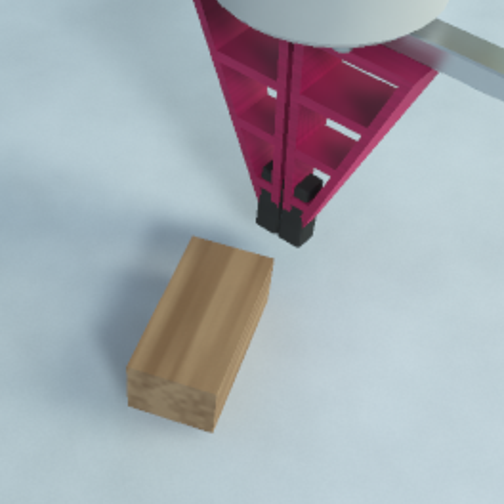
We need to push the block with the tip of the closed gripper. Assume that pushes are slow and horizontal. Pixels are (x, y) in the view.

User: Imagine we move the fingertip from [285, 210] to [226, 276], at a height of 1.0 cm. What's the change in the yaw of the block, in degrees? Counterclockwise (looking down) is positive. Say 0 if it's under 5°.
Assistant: 0
